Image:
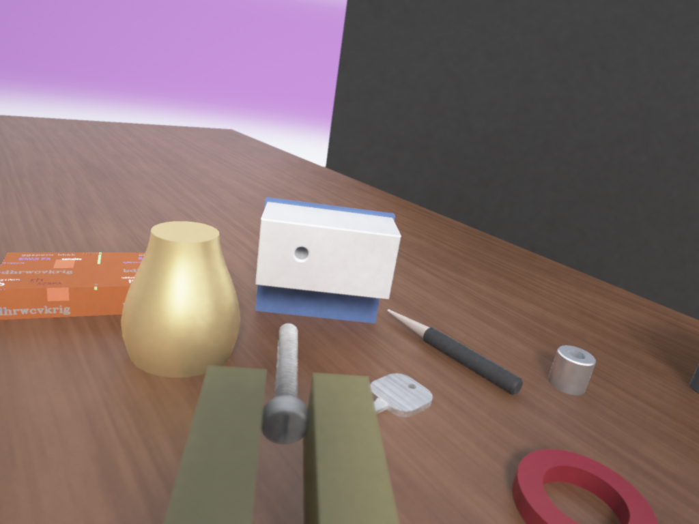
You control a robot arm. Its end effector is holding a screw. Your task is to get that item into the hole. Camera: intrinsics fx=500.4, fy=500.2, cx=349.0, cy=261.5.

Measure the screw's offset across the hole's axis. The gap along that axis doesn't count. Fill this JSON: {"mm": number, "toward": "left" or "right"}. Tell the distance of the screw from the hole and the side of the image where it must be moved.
{"mm": 1.8, "toward": "right"}
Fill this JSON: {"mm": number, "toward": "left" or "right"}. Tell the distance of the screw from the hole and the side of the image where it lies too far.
{"mm": 1.8, "toward": "left"}
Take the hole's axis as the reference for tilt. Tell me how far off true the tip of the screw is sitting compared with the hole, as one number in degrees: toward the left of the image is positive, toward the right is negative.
2.4°
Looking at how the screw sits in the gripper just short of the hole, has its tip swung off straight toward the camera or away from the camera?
Its tip has swung 2.0° toward the camera.
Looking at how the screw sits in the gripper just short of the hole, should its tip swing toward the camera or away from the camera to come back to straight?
Its tip should swing 2.0° away from the camera.
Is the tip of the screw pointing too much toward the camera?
Yes
